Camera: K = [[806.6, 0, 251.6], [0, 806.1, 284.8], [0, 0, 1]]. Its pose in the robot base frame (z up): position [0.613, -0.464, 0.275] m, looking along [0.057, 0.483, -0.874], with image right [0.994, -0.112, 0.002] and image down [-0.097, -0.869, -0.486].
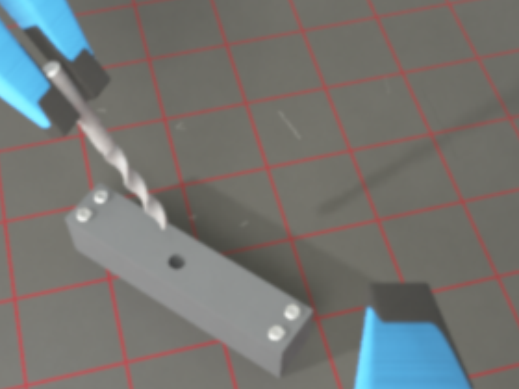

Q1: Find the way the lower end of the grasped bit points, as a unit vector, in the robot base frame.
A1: [0.33, -0.10, -0.94]
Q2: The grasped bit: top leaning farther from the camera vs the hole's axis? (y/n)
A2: Yes
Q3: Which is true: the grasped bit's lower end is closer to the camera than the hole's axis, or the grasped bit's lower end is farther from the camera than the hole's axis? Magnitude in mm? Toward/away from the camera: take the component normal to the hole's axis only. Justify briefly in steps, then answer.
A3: Lower end at (164, 223), hole at (177, 261)
Gap along the axis ≈ 13.9 mm
Pushed straight in, it lands at (167, 244)
Its miss has a component of 18.4 px farther from the camera
Scale that way ≈ 2.32 px/mm
Offset = 18.4 / 2.32 = 7.9 mm
Final answer: 7.9 mm farther
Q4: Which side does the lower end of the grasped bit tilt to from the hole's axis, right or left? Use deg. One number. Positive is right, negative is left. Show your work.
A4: Lower end at (164, 223)
50 mm back along its center line: (95, 129)
If it were straight, that would be at (148, 131)
The difference has a component of 53.6 px left
At about 3.33 px/mm, that's 53.6 / 3.33 = 16.1 mm
Its top leans asin(16.1 / 50) = 19° that way, so its lower end points right
Final answer: 19
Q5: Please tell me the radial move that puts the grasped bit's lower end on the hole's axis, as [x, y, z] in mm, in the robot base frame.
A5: [2.9, -7.8, 0.0]
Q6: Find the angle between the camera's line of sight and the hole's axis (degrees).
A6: 31
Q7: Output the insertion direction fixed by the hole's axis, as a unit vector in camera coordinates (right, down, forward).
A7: [0.00, 0.49, 0.87]
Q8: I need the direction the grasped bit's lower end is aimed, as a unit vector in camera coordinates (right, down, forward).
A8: [0.34, 0.51, 0.79]
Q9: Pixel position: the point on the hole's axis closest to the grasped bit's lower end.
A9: (173, 241)
